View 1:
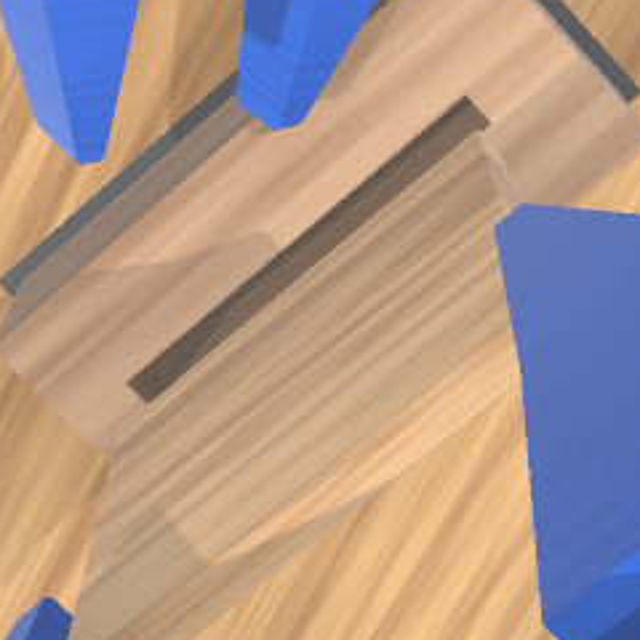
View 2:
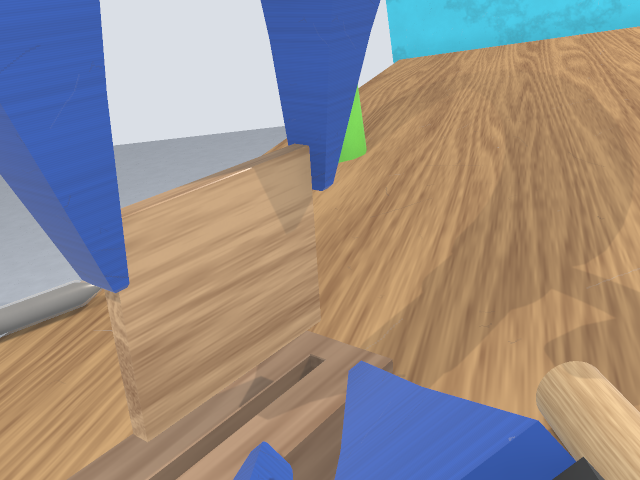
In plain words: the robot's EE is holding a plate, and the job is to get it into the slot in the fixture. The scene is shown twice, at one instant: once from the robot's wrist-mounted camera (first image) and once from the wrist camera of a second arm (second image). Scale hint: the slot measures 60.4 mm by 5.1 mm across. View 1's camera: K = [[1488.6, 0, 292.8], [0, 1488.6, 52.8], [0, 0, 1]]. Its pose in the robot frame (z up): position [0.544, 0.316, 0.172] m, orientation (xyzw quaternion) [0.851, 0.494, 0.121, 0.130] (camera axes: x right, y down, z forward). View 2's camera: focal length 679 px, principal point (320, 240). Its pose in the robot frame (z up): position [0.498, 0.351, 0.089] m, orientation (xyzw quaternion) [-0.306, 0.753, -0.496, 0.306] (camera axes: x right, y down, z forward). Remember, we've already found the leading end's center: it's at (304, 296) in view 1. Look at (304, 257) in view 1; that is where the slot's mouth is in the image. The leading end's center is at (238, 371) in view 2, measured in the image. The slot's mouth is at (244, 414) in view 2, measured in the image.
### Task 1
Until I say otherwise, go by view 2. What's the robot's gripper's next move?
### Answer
It's lined up and straight, so push it straight in.

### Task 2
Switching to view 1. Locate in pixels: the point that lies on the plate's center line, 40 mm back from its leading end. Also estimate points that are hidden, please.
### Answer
(303, 470)

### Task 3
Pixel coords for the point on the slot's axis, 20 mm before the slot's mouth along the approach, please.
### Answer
(306, 323)

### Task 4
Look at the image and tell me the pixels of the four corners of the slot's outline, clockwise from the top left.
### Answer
(127, 383), (465, 96), (491, 124), (153, 409)

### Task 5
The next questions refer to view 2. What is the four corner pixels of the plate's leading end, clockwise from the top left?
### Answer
(133, 435), (307, 316), (321, 321), (147, 443)

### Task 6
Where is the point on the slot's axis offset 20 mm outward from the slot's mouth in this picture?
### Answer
(234, 345)

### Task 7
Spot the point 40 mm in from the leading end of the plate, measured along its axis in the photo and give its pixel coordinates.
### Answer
(219, 216)

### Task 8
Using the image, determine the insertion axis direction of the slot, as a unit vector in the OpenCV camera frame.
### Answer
[0.07, 0.92, 0.39]

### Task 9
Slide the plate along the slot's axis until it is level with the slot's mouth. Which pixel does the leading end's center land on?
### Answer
(244, 414)

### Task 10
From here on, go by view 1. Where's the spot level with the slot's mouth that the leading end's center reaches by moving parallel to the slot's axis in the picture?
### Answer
(303, 256)
